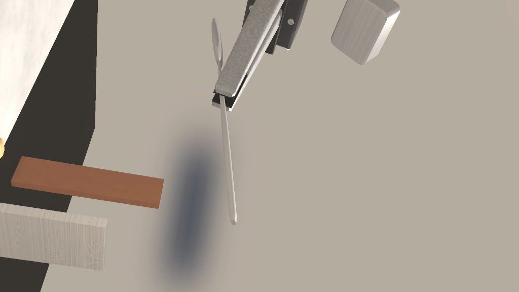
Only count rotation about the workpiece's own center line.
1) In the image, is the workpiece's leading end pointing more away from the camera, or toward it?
Toward
